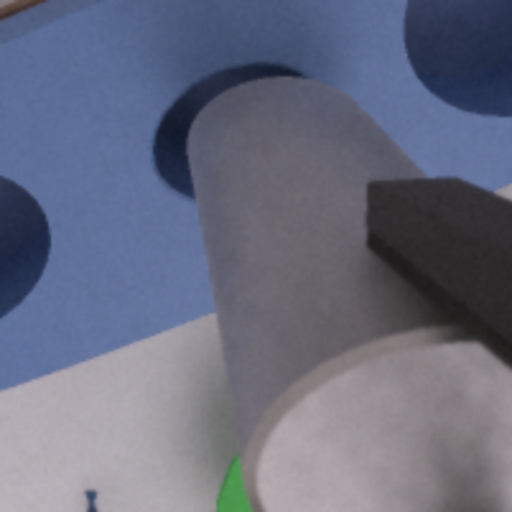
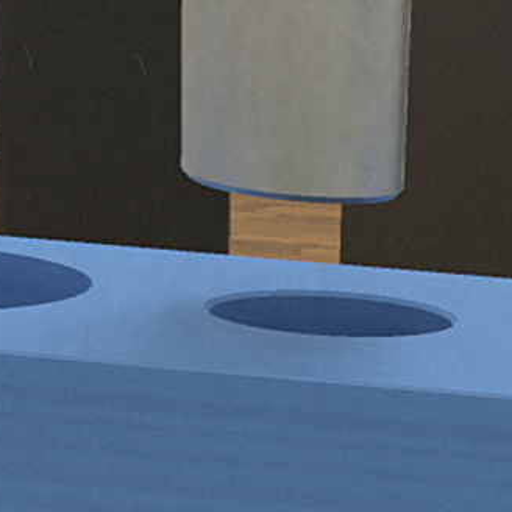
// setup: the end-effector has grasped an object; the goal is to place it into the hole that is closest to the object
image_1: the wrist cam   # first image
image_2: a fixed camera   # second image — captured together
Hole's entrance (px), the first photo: (240, 134)
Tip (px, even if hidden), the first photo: (280, 142)
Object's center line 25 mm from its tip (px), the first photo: (297, 174)
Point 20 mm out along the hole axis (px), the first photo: (249, 157)
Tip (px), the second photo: (291, 184)
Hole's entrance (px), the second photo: (331, 312)
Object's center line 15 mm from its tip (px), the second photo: (294, 86)
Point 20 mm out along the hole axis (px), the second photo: (334, 186)
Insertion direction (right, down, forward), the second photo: [-0.06, 0.95, 0.30]
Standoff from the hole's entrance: 20 mm
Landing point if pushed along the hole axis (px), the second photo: (289, 309)
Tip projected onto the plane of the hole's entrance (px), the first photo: (268, 121)
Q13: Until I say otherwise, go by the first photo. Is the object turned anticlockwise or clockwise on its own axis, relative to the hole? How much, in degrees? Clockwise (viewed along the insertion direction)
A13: 22.7 deg clockwise
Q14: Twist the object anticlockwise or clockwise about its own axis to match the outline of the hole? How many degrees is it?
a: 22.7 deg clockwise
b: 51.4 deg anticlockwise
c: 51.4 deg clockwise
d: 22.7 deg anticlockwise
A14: d
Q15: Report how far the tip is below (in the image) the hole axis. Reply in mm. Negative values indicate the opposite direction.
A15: -3
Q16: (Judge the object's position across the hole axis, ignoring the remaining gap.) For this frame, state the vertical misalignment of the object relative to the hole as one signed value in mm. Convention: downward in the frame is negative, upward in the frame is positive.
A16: +3 mm
